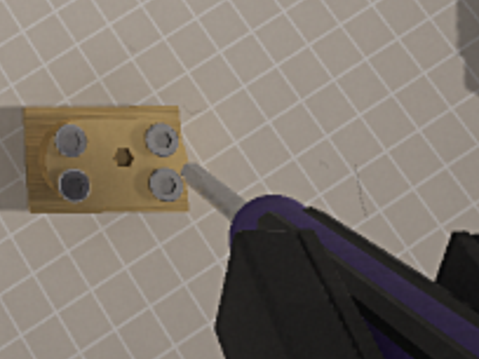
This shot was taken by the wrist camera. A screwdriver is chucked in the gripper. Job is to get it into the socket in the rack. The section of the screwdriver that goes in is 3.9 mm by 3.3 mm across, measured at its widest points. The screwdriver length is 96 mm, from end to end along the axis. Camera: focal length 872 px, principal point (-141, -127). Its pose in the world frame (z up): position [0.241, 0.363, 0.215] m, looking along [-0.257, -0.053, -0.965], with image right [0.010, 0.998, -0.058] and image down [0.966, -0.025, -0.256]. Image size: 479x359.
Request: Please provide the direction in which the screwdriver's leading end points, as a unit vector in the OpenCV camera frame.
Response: [0.08, 0.10, 0.99]
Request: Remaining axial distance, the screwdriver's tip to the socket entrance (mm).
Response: Hard to tell from nearly end-on: about 28 to 49 mm. A side view would settle it.
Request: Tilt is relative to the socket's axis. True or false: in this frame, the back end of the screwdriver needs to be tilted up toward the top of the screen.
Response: True
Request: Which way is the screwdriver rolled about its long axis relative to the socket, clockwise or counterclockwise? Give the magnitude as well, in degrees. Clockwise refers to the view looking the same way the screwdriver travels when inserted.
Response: Unclear from this view: somewhere between 13° clockwise and 17° counterclockwise. I'd look again from closer, or from another side.
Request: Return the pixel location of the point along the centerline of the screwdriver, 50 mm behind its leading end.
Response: (320, 277)
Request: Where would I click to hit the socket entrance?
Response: (124, 158)
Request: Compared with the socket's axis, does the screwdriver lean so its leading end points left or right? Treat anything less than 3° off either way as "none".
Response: none
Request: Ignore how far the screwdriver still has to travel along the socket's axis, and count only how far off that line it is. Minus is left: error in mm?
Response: 2.1 mm
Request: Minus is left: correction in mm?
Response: -2.1 mm
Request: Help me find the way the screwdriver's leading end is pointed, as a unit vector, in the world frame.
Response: [-0.15, 0.03, -0.99]
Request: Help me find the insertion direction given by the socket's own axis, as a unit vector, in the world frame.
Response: [0.00, 0.00, -1.00]
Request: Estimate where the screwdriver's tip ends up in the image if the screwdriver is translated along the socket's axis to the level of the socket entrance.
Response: (134, 159)
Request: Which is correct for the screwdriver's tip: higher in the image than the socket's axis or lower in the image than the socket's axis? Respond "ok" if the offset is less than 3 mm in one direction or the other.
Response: ok
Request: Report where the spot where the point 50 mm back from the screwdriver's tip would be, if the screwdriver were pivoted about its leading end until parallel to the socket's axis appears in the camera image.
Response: (324, 205)
